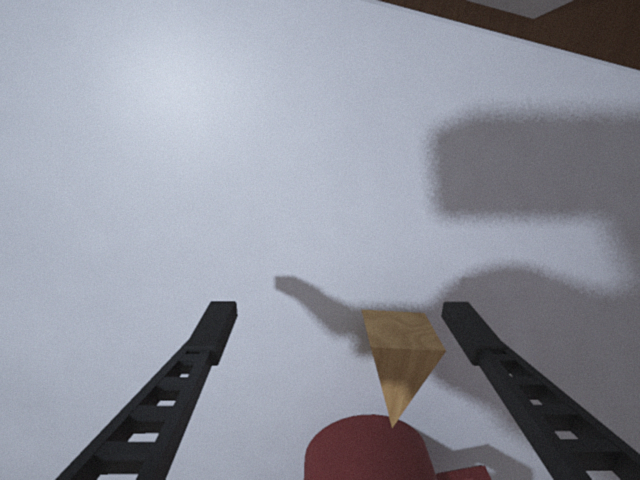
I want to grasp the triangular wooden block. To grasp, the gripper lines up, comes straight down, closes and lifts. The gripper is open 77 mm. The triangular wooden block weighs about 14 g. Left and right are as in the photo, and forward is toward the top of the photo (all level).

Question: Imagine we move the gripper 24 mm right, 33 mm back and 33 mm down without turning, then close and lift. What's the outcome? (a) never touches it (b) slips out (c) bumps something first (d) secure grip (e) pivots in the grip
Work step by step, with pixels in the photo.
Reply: Open fingertips: (306, 328) and (456, 328)
Their height above the table: 7 mm
Way in: clear.
The fingers overlap it by 23 mm from their tips.
Width at the pads: 31 mm
Once gripped, the pads press on it about 20° from head-on.
Weight: about 14 g
Center of mass: (395, 354), 10 mm horizontally from the middle of where it's gripped
The pads can hold that.
Answer: d
